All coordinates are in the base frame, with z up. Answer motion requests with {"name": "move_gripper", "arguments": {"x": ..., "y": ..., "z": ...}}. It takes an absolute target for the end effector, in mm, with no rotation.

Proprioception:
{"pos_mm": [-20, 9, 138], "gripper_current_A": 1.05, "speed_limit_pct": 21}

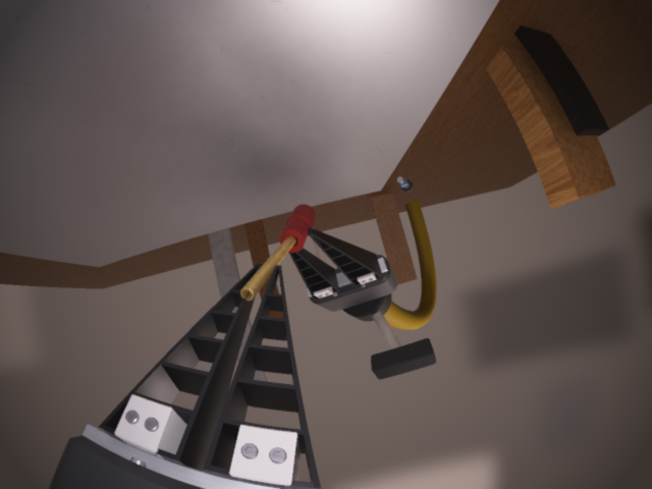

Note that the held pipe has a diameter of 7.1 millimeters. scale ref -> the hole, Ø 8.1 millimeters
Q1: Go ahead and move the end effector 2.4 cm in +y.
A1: {"name": "move_gripper", "arguments": {"x": -20, "y": 33, "z": 138}}
